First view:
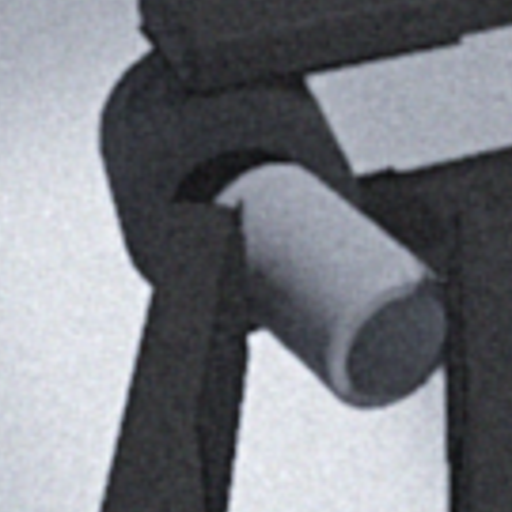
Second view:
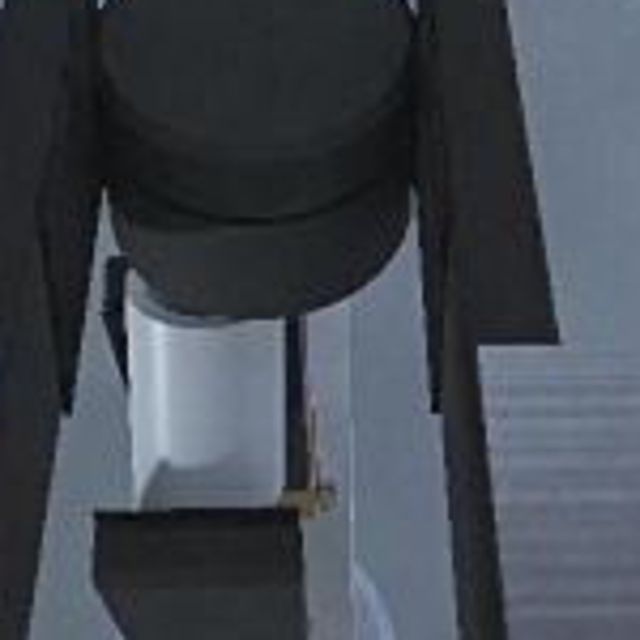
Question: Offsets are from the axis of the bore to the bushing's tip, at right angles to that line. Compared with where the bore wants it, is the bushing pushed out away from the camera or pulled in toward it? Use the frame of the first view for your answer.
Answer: Pulled in
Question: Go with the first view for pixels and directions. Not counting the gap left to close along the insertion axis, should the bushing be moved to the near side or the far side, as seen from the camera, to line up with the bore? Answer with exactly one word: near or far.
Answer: far
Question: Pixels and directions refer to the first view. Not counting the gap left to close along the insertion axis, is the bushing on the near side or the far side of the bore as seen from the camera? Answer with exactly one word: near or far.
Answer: near
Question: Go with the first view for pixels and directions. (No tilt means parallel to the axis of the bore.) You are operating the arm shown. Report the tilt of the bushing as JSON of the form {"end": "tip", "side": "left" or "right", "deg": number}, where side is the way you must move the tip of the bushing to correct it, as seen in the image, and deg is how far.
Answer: {"end": "tip", "side": "right", "deg": 17.5}
